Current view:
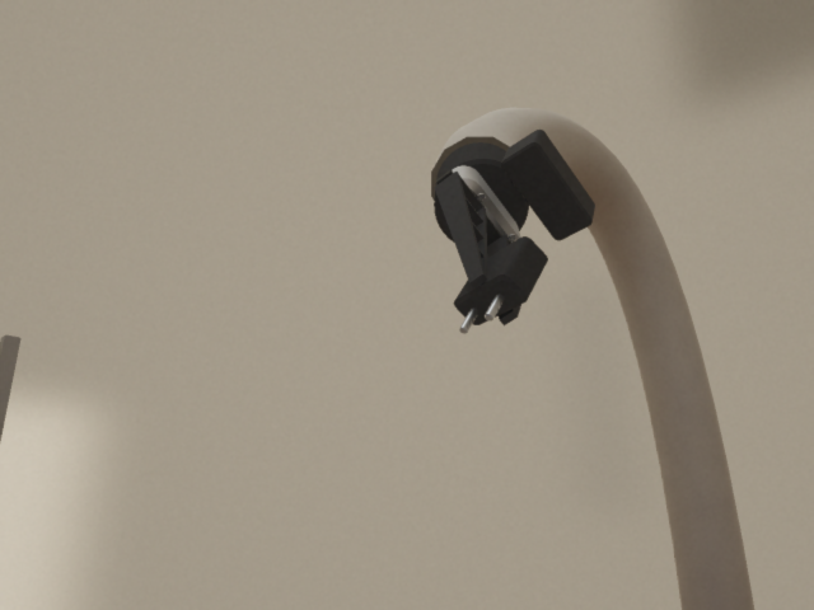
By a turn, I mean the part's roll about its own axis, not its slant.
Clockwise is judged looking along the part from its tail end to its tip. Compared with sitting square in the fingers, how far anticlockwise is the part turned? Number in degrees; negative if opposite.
-8
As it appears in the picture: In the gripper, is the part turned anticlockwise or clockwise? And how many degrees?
8 degrees anticlockwise
